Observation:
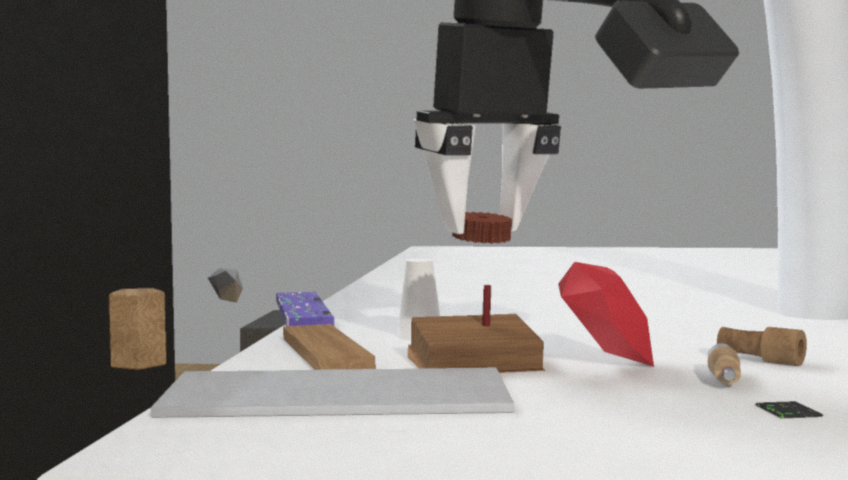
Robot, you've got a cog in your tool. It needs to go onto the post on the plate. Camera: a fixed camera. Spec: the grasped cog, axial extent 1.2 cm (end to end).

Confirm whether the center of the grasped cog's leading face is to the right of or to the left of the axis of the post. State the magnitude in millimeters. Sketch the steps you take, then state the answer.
Leading end at [481, 237], post at [487, 285]
Gap along the axis ≈ 28.6 mm
Pushed straight on, it lands at [479, 283]
Its miss has a component of 8.0 px left
Scale that way ≈ 1.66 px/mm
Offset = 8.0 / 1.66 = 4.8 mm
So: Left, 4.8 mm
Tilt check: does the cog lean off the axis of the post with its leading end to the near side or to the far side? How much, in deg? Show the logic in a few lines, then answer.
If it were straight, the cog would be seen about 77° from end-on
It's seen about 79° from end-on
Its rear end leans 79 - 77 = 2° to the far side, so its leading end points to the near side
So: Near side, 2°
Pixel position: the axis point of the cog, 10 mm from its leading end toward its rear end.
[482, 221]
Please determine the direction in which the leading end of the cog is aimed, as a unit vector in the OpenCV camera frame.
[-0.06, 0.98, 0.20]
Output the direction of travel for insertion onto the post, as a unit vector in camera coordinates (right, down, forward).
[-0.02, 0.97, 0.22]
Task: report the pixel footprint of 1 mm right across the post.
1.7
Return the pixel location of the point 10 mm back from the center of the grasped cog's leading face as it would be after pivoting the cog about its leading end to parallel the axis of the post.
[481, 221]
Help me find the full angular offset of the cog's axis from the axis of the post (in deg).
3°
